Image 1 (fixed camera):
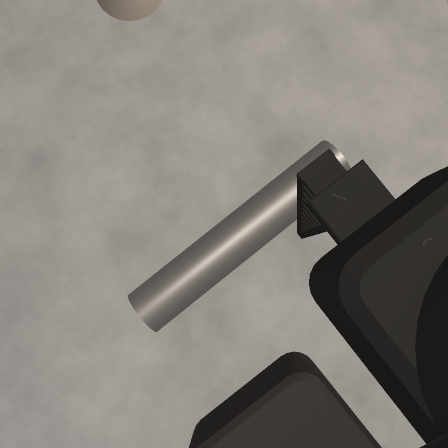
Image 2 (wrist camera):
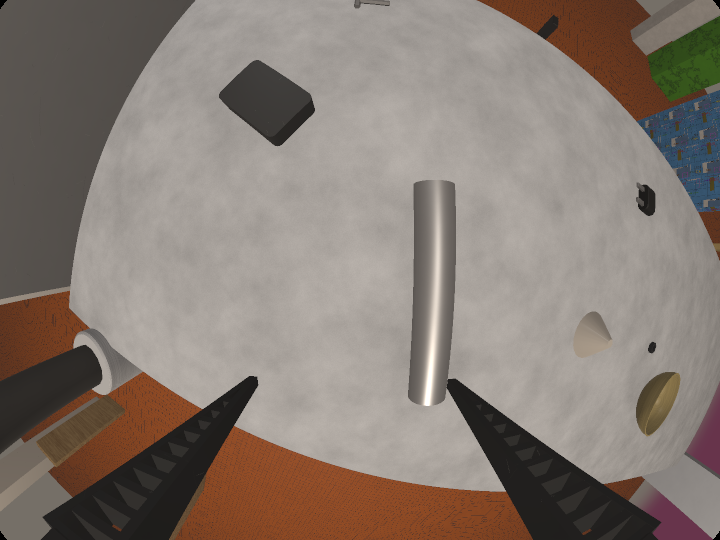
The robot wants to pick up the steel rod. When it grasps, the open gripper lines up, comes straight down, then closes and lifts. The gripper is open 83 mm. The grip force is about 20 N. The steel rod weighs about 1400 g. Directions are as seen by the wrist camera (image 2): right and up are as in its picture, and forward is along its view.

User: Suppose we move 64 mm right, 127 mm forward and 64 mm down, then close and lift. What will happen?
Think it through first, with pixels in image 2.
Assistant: Open fingertips: [380, 393] and [465, 388]
Their height above the table: 13 mm
Way in: clear.
The fingers overlap it by 22 mm from their tips.
Width at the pads: 34 mm
Once gripped, the pads press on it head-on.
Weight: about 1400 g
Center of mass: [433, 297], 93 mm horizontally from the middle of where it's gripped
That's more twist than the pads can resist.
Answer: It swings in the fingers, since they grip too far from its center of mass.

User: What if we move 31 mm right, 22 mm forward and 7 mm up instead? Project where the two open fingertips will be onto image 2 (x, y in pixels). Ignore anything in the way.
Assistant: [332, 354] and [489, 349]

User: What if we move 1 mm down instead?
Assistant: [258, 382] and [447, 385]

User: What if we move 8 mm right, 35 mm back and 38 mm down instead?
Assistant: [261, 501] and [478, 496]

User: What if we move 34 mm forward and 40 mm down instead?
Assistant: [284, 420] and [424, 421]
